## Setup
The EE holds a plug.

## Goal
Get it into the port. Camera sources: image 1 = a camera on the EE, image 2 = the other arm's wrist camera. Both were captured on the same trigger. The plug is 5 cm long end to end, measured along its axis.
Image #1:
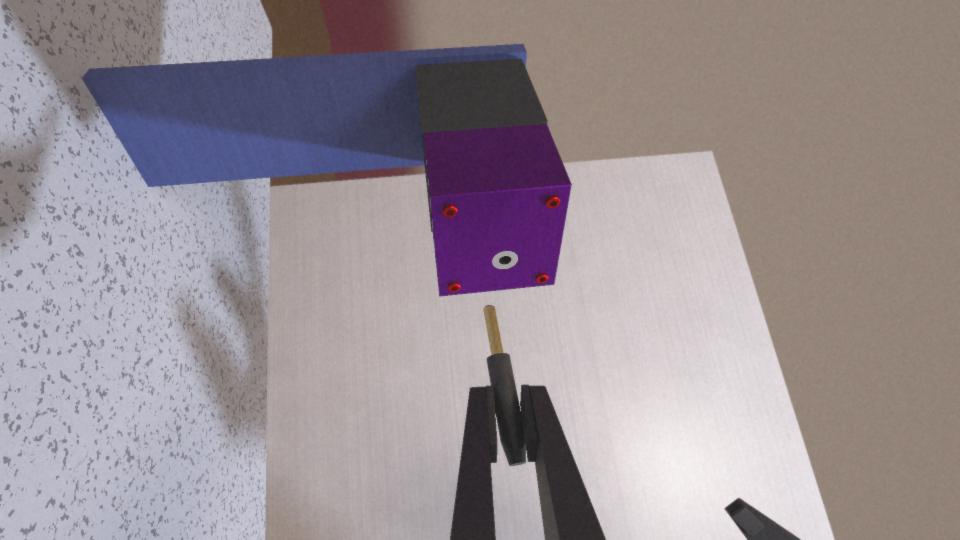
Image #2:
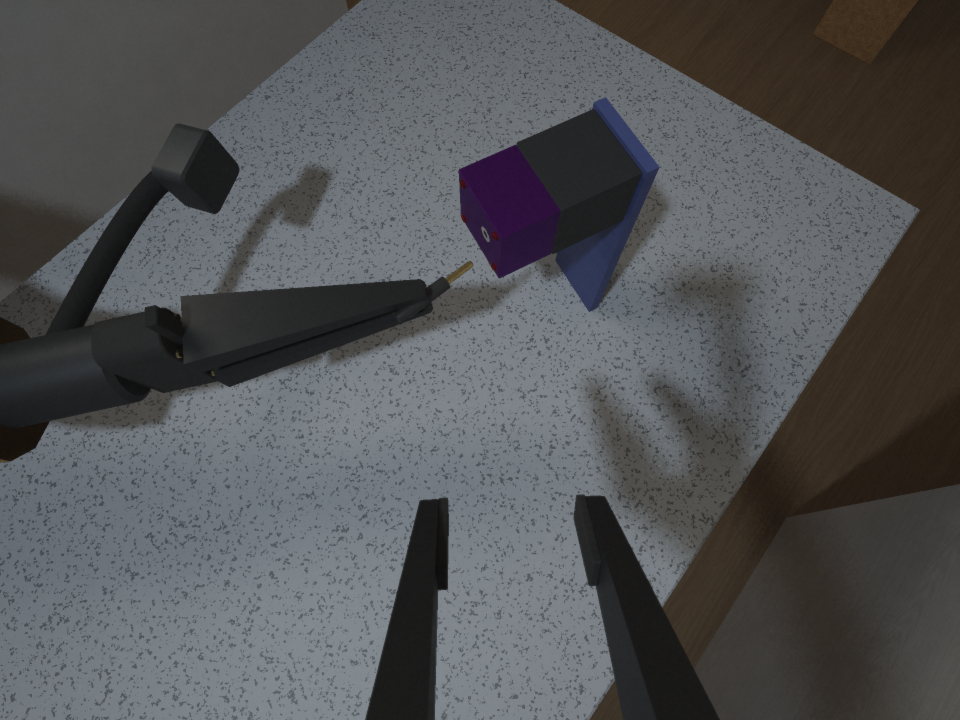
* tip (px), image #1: (488, 306)
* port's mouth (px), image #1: (505, 260)
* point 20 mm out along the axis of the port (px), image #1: (515, 305)
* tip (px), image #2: (471, 263)
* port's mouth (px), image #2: (485, 234)
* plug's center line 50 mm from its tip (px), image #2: (398, 317)
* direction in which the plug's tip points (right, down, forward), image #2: [0.76, -0.60, 0.25]
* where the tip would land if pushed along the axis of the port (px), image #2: (492, 253)
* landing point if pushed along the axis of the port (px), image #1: (483, 278)

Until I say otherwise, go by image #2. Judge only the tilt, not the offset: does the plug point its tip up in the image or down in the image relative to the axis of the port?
up

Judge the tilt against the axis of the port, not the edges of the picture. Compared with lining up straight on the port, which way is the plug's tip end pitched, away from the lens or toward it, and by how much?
Away from the lens, 7°

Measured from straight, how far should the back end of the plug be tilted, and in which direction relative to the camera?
7°, away from the camera

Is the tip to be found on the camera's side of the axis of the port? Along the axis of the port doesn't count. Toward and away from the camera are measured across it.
no

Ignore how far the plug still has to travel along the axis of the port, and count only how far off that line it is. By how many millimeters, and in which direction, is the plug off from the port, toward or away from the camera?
2.7 mm away from the camera

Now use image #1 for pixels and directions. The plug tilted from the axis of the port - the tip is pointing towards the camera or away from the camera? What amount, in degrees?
towards, 13°
